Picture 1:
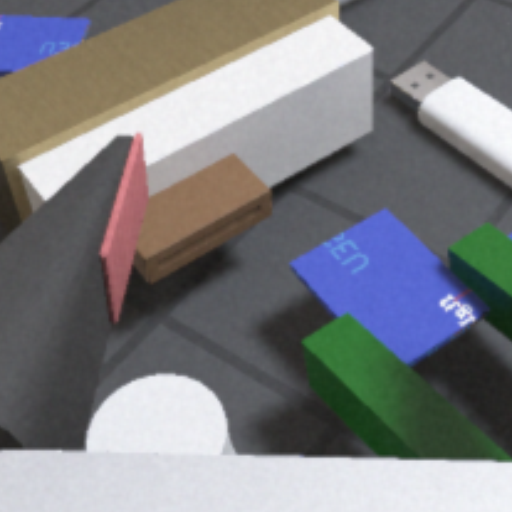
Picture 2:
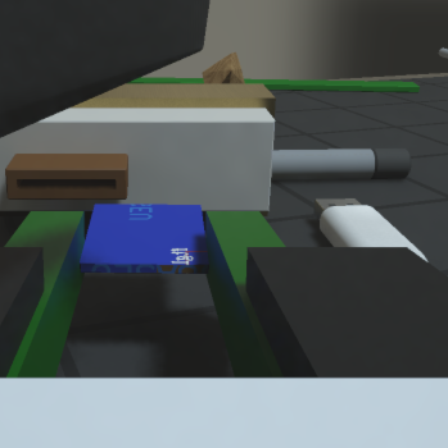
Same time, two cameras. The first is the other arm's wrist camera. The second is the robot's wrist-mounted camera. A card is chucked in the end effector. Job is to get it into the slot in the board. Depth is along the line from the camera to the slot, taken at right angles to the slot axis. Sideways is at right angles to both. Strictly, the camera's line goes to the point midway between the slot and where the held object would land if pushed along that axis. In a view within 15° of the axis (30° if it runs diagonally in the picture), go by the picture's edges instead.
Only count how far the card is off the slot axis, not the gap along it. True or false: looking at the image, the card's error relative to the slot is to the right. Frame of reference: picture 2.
True
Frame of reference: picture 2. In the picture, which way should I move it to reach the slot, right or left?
left
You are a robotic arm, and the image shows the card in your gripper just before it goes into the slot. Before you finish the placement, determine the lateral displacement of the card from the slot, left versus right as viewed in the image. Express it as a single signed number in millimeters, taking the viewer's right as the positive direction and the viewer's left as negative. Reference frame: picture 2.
+19.9 mm
